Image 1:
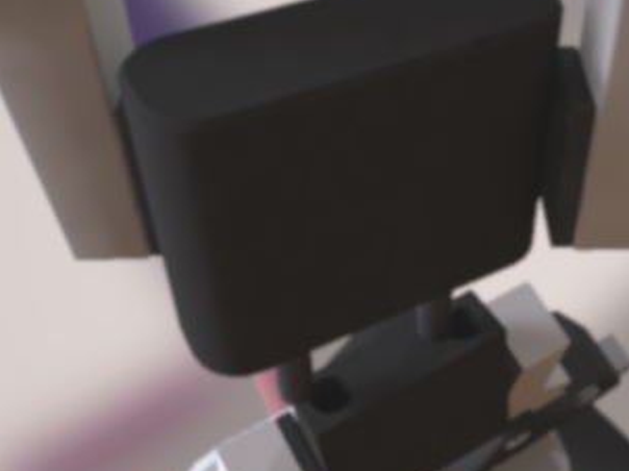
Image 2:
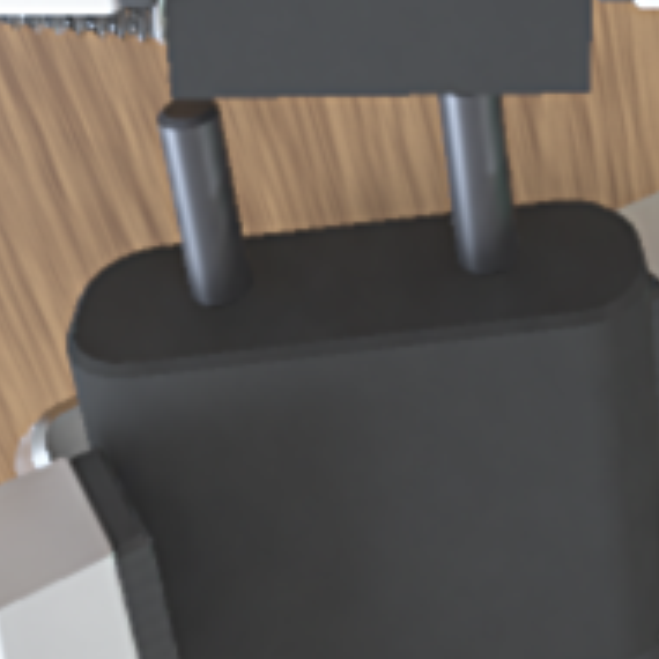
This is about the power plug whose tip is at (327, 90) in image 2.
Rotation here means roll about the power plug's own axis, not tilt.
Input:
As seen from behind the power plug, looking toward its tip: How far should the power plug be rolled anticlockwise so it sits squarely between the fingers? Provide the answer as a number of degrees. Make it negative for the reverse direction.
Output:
-28

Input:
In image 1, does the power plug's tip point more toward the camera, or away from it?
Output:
away
